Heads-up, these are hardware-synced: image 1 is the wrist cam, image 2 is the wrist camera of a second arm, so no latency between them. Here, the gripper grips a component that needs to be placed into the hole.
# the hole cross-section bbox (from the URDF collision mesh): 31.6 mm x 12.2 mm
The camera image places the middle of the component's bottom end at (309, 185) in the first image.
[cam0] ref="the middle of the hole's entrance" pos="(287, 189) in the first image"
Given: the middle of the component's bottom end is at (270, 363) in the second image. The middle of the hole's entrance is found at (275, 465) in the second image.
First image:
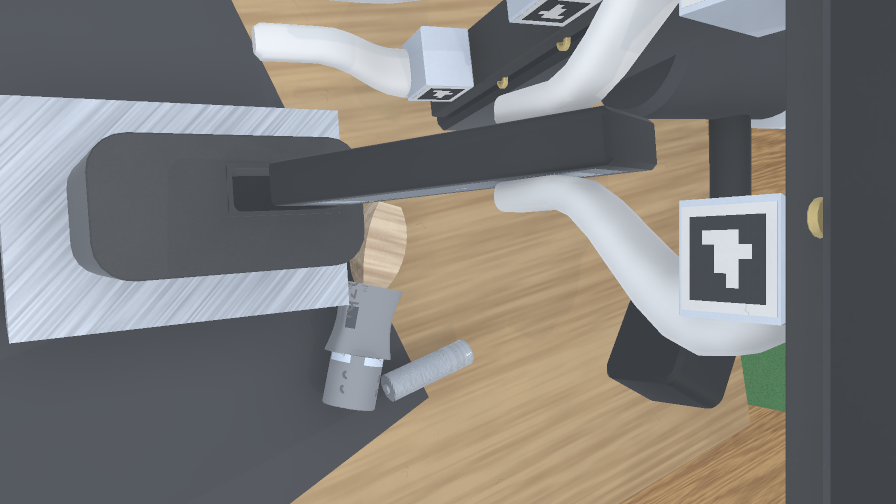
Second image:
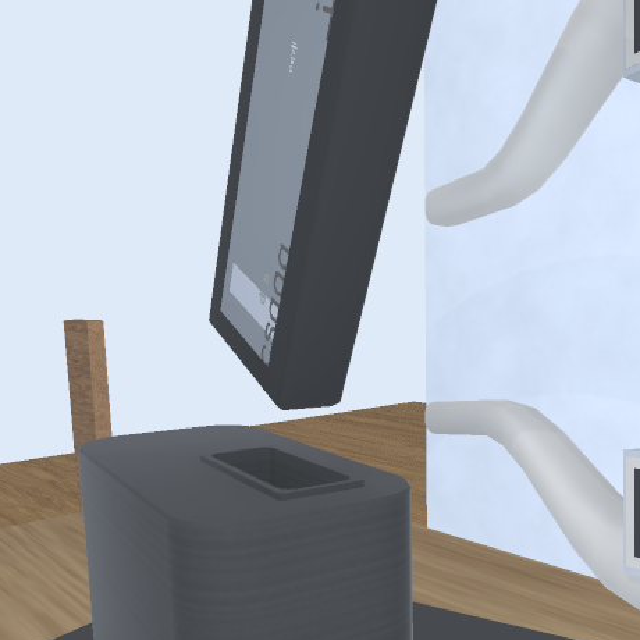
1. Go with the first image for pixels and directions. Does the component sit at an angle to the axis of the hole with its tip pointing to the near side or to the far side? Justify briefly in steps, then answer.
If it were straight, the component would be seen about 22° from end-on
It's seen about 47° from end-on
Its tail end leans 47 - 22 = 25° to the far side, so its tip points to the near side
Final answer: near side

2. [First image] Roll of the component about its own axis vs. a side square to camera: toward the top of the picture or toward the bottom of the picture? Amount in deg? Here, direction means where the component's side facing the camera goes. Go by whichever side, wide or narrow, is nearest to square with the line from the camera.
6° up

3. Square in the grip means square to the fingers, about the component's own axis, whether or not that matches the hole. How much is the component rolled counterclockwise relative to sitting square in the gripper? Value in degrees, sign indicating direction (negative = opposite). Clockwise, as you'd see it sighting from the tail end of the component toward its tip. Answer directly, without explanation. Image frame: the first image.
4

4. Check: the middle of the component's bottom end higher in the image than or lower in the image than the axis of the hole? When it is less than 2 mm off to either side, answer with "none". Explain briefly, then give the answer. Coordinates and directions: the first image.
Tip at (309, 185), hole at (287, 189)
Gap along the axis ≈ 17.2 mm
Pushed straight in, it lands at (287, 190)
Its miss has a component of 0.9 px toward the bottom of the picture
Scale that way ≈ 3.5 px/mm
Offset = 0.9 / 3.5 = 0.3 mm
Final answer: none
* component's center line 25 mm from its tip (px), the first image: (383, 174)
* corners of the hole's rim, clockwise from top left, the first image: (231, 167), (337, 167), (339, 208), (234, 211)
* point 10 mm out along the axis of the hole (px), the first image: (300, 186)
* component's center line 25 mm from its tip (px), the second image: (297, 214)
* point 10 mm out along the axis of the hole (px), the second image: (273, 406)
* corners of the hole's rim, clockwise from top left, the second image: (207, 454), (269, 446), (355, 478), (284, 490)
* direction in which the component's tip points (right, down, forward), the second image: [-0.23, 0.85, 0.48]
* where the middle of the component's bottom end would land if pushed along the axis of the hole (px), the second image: (274, 465)

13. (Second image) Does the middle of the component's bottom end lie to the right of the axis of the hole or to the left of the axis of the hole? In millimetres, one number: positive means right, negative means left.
-0.3
